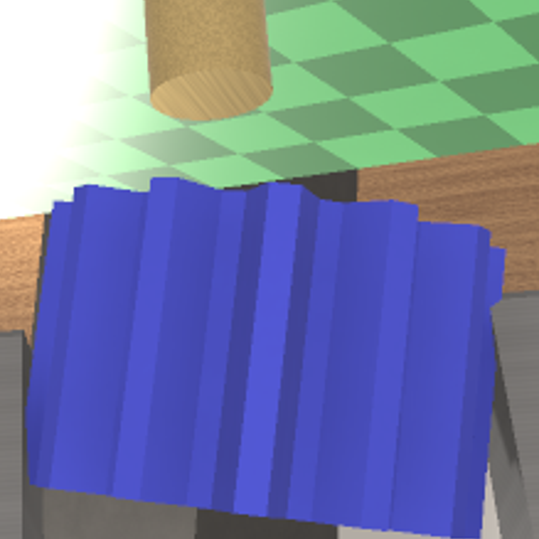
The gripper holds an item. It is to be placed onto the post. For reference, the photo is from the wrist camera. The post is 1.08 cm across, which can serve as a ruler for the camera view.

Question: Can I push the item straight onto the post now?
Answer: No. Tilt the item's tail end 11° right and 7° to the near side, pivoting on its leading end. Shift the item 4 mm left and 2 mm to the far side. Then push it straight on.
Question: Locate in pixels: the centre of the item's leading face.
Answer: [274, 232]
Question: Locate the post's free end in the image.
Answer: [211, 95]
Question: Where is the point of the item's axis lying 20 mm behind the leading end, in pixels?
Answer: [248, 471]
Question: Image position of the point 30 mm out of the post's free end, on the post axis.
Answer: [239, 431]
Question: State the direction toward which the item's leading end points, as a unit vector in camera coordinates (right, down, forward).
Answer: [0.12, -0.98, 0.13]
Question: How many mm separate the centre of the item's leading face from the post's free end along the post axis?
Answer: 14 mm
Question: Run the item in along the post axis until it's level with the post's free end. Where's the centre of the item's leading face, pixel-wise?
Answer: [260, 81]
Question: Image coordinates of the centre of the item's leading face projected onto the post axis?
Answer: [223, 243]
